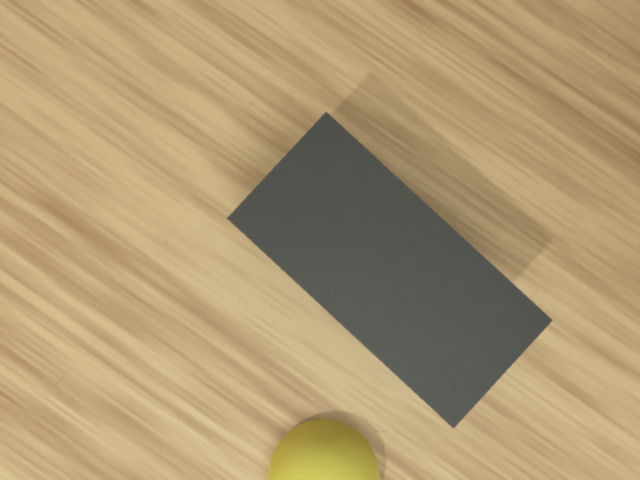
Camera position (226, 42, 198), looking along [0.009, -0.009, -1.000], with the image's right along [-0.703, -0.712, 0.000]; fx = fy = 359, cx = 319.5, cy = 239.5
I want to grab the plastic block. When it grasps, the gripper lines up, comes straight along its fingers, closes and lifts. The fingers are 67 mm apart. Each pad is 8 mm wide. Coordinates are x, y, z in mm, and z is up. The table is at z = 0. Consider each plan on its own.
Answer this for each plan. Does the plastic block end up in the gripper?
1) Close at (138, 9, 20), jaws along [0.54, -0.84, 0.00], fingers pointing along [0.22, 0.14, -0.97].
No.
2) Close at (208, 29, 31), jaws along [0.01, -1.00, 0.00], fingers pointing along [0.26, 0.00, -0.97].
Yes.
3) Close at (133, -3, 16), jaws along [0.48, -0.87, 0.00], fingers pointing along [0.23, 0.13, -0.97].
No.
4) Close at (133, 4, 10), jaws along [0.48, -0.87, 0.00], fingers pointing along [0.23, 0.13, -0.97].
No.
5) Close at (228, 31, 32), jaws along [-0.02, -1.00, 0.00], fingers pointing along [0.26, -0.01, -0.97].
Yes.
